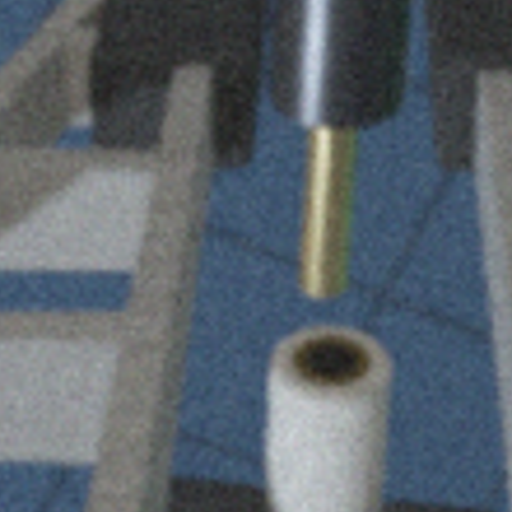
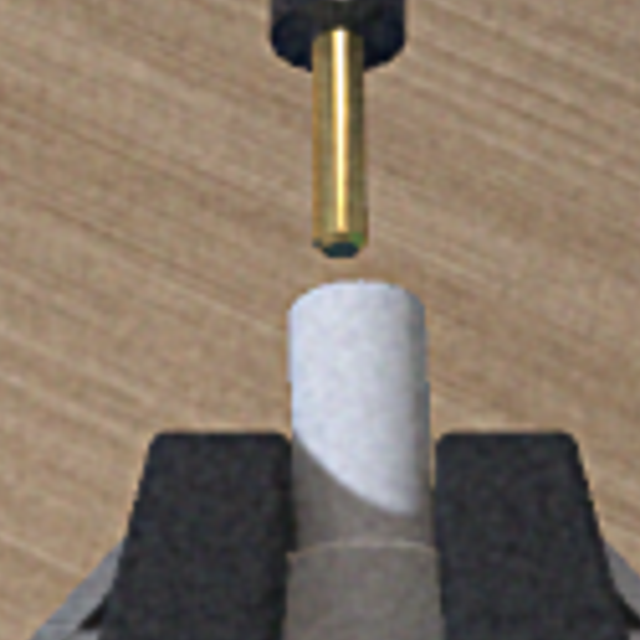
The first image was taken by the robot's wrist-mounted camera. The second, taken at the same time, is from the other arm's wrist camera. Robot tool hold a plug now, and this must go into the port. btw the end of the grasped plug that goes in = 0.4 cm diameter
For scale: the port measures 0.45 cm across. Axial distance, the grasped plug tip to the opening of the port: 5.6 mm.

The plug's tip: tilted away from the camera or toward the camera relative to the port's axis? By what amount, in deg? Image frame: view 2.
away, 2°
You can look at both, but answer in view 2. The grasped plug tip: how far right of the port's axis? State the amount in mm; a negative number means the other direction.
-1.1
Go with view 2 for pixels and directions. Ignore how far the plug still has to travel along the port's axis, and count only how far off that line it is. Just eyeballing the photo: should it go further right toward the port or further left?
It should go further right.
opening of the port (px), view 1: [331, 360]
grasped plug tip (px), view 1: [323, 288]
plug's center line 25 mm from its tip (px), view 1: [341, 12]
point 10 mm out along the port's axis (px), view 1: [337, 254]
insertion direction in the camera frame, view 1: [-0.05, 0.94, 0.33]
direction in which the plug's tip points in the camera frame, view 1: [-0.07, 0.93, 0.37]
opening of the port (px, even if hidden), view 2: [357, 308]
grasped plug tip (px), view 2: [340, 250]
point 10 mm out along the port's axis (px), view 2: [353, 185]
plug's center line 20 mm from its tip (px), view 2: [337, 16]
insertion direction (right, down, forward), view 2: [0.03, 0.90, -0.43]
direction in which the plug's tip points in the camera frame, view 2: [0.02, 0.92, -0.40]
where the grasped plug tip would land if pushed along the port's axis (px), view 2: [342, 319]
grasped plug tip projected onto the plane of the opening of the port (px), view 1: [320, 346]
